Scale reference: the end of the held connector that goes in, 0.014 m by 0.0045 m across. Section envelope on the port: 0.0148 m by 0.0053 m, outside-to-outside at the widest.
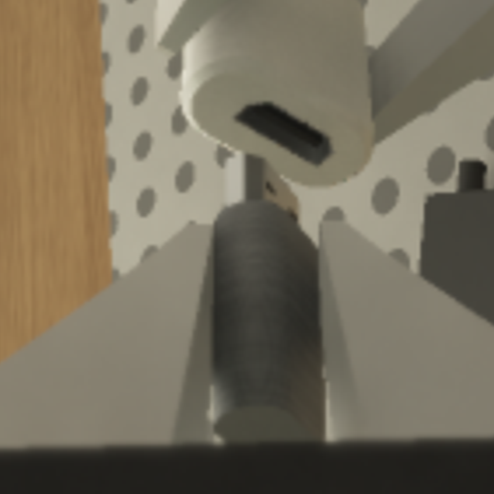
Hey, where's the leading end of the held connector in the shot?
[266, 182]
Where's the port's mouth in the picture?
[288, 131]
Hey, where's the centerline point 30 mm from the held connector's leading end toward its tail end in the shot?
[269, 377]
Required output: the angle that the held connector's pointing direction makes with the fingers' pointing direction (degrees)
37°
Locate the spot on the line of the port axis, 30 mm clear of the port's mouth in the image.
[289, 293]
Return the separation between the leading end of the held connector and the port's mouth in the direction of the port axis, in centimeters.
1.24 cm
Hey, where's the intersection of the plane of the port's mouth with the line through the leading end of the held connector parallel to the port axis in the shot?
[267, 119]
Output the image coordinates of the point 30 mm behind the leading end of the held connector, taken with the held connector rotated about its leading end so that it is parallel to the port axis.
[264, 360]
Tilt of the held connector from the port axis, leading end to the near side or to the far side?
Near side
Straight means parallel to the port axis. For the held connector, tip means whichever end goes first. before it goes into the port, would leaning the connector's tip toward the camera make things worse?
yes
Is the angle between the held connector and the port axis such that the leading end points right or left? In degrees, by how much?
Left, 1°
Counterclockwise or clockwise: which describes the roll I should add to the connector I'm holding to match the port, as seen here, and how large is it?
Counterclockwise, 24°.
